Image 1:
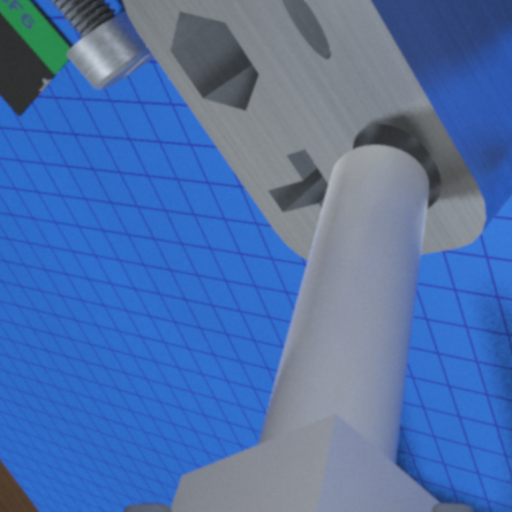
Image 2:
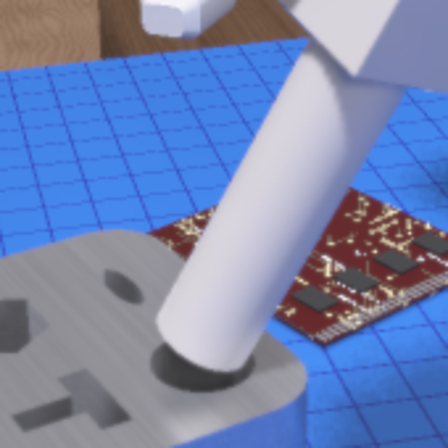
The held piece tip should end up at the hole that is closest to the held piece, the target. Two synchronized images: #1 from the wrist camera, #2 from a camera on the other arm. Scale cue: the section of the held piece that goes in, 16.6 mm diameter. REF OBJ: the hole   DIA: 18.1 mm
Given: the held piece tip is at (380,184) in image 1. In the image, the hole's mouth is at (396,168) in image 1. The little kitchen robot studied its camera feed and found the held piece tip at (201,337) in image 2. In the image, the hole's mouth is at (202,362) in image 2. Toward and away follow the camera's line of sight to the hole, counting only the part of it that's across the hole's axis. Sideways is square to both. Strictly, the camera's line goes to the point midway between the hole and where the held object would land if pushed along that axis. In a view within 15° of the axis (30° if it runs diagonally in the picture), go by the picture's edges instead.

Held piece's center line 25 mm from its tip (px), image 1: (359,289)
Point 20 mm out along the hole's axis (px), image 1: (327,236)
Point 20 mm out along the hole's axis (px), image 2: (200,261)
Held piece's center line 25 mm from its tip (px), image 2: (268,221)
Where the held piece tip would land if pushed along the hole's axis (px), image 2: (202,362)
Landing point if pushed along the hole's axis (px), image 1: (396,168)
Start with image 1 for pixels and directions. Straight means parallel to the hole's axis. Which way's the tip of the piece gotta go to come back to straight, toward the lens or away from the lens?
Toward
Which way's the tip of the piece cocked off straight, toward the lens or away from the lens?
Away
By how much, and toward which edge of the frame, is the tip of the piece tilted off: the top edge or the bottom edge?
21° toward the top edge
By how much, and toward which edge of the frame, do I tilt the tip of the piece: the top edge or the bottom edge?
21° toward the bottom edge
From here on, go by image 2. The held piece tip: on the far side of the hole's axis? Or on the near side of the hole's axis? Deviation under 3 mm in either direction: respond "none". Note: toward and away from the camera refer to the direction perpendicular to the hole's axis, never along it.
none
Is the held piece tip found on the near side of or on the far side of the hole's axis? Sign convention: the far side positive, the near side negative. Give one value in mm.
0.0
